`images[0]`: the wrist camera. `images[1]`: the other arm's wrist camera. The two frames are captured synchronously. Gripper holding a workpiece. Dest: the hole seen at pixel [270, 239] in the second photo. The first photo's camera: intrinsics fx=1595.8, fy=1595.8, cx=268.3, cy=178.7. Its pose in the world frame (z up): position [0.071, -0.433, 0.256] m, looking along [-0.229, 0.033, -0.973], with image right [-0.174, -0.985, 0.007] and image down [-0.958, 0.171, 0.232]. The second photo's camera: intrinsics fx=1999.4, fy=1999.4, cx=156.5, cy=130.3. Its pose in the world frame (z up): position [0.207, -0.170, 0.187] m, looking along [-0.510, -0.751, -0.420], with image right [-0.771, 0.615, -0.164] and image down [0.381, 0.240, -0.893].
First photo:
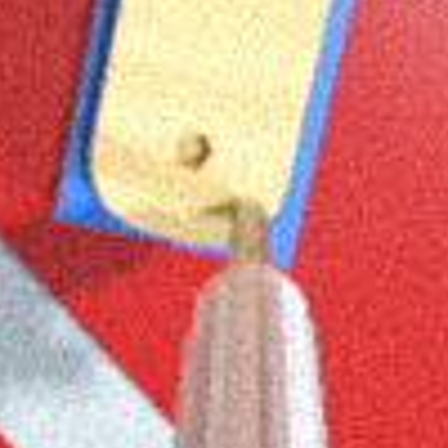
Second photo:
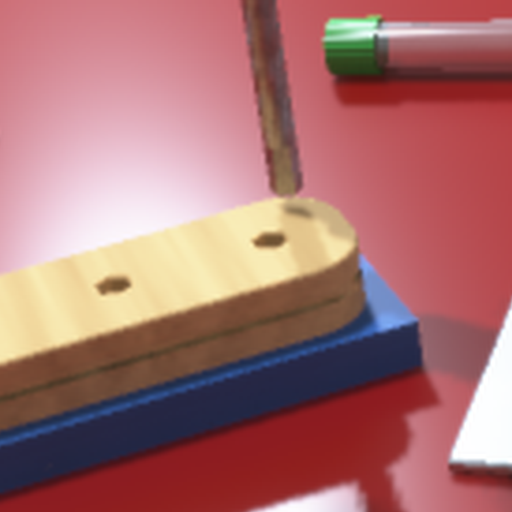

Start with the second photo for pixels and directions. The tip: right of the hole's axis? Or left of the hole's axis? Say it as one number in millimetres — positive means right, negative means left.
4
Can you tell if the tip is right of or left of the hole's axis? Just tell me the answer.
Right
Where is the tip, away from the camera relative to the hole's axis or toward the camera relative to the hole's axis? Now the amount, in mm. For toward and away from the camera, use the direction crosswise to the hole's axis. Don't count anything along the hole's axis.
12 mm away
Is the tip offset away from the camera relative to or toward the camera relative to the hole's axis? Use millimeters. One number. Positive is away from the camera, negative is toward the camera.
12
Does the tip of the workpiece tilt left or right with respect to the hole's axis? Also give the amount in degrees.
0 degrees
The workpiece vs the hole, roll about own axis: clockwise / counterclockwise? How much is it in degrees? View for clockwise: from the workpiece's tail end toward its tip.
12 degrees counterclockwise
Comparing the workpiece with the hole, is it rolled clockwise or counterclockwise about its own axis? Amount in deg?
12 degrees counterclockwise
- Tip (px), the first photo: (250, 216)
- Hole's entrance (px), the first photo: (191, 150)
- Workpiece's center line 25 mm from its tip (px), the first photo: (250, 263)
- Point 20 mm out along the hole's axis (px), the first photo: (186, 181)
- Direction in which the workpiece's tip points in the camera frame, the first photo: [-0.01, -0.23, 0.97]
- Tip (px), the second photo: (287, 190)
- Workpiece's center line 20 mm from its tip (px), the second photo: (271, 89)
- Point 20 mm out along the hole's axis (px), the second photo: (253, 137)
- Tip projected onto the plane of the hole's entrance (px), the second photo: (289, 203)
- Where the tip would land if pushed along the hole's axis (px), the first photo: (250, 211)
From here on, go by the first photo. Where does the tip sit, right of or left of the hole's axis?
Right
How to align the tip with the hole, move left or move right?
Left
